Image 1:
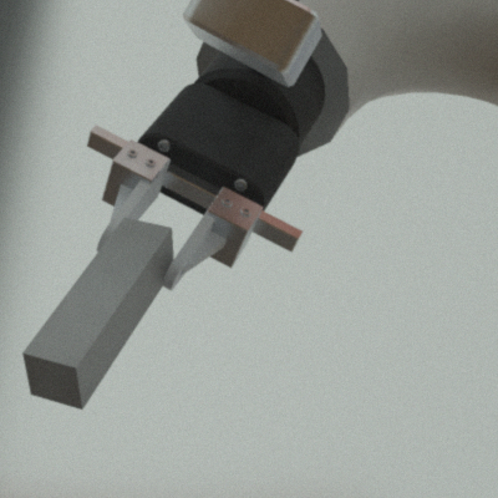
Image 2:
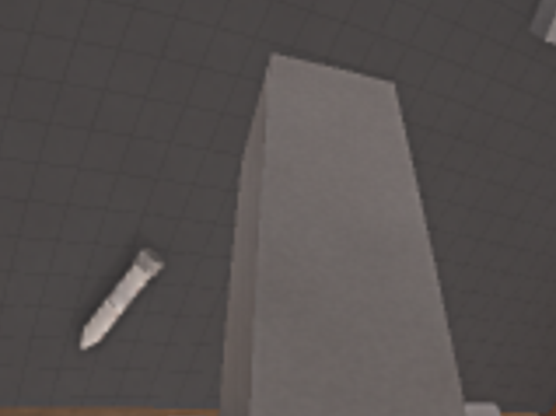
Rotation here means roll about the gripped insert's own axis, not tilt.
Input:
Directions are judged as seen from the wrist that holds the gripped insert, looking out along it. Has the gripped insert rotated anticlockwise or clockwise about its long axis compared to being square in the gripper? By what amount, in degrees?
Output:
clockwise, 19°
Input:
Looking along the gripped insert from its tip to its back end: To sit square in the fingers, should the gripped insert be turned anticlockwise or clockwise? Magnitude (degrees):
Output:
clockwise, 19°
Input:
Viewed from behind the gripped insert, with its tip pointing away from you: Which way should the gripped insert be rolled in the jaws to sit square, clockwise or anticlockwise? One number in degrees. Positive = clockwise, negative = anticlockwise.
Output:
-19
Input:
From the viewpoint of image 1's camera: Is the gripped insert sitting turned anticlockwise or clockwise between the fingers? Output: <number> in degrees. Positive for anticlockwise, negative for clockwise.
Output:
+19
